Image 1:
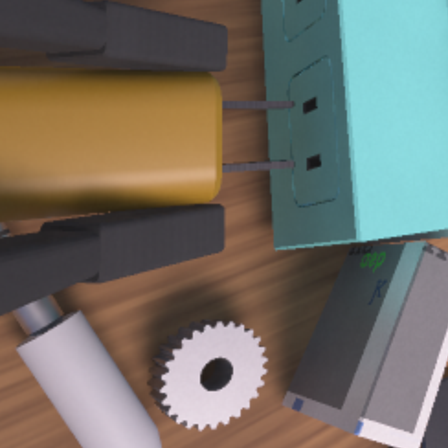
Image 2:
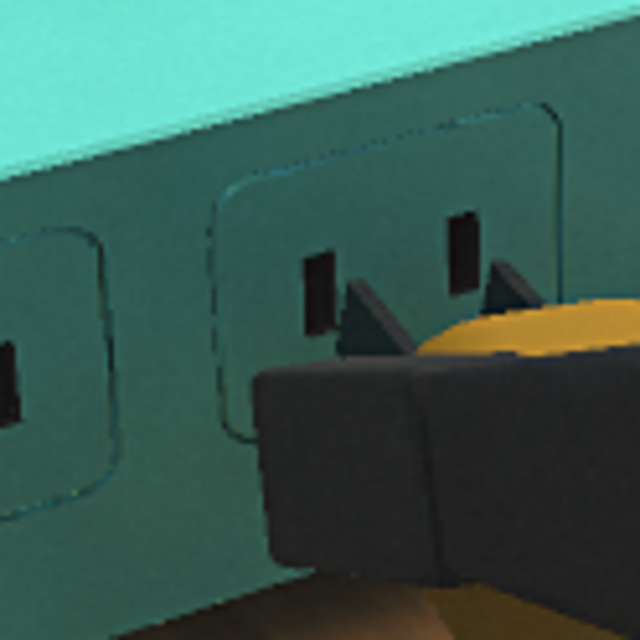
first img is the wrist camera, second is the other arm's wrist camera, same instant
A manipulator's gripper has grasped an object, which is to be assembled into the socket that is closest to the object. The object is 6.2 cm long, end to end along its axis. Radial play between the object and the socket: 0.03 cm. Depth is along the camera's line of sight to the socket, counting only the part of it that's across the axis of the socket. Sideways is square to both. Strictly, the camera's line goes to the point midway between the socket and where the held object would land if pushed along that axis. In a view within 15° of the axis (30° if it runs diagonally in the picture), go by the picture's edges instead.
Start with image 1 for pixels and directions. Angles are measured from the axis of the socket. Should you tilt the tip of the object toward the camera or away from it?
away
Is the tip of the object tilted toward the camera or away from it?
toward
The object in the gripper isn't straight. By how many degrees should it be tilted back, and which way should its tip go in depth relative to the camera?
3°, tip away from the camera
